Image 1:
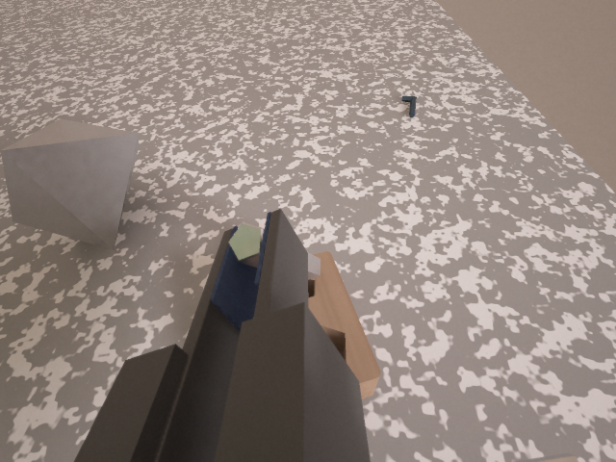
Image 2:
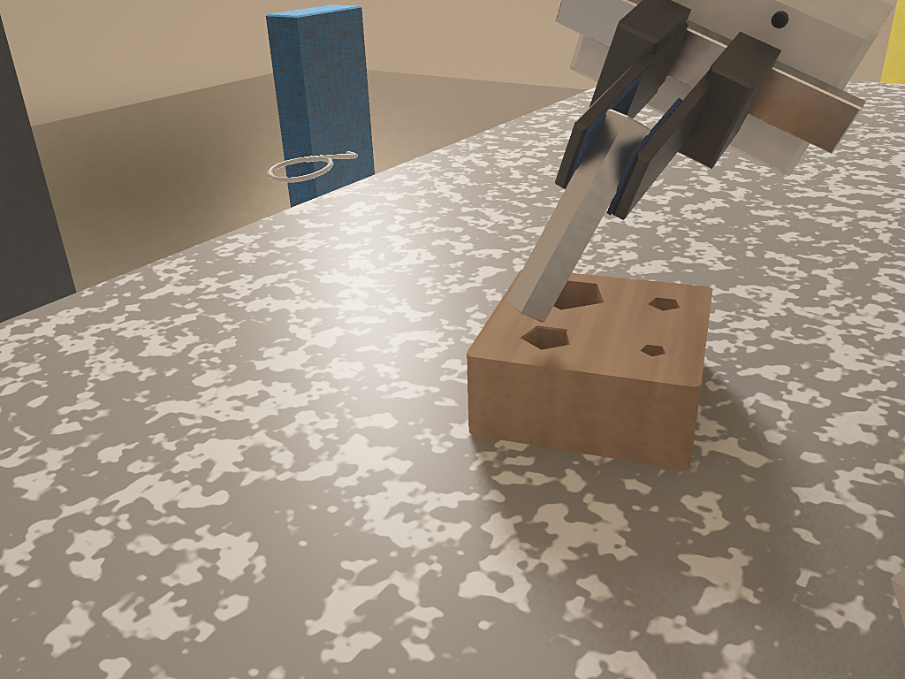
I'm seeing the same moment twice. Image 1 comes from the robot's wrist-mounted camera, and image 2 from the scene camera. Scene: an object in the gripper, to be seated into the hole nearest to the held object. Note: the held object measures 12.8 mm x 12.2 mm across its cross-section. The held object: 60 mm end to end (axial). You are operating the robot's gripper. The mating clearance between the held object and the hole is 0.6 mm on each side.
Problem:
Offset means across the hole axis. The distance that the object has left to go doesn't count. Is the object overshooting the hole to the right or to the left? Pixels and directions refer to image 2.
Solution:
left
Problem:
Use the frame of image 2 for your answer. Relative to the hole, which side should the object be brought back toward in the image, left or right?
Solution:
Right
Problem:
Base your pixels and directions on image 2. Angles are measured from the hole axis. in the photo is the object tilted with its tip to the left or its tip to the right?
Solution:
left
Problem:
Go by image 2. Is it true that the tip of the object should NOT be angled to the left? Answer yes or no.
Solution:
yes
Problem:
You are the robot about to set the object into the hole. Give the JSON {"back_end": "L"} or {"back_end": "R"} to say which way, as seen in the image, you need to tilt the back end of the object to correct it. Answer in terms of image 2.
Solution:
{"back_end": "L"}
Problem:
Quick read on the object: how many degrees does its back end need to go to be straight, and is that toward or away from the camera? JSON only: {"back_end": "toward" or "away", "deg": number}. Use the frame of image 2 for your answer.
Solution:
{"back_end": "toward", "deg": 15}
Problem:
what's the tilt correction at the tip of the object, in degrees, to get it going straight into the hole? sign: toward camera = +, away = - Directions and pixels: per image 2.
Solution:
-15°
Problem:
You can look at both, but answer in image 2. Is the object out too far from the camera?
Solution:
No
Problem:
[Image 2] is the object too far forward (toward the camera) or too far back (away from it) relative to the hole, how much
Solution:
too far forward, 2 mm
